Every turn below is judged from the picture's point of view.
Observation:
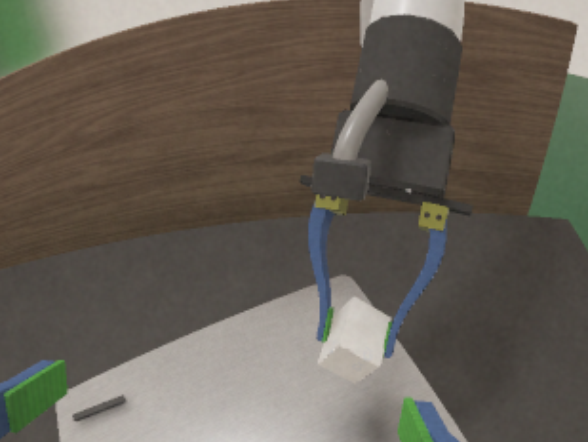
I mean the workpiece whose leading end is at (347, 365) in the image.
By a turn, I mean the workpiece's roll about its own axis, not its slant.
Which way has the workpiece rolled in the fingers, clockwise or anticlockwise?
Clockwise
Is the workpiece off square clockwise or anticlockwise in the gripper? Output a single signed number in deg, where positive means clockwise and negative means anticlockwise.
30.9
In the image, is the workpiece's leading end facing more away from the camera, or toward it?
Toward
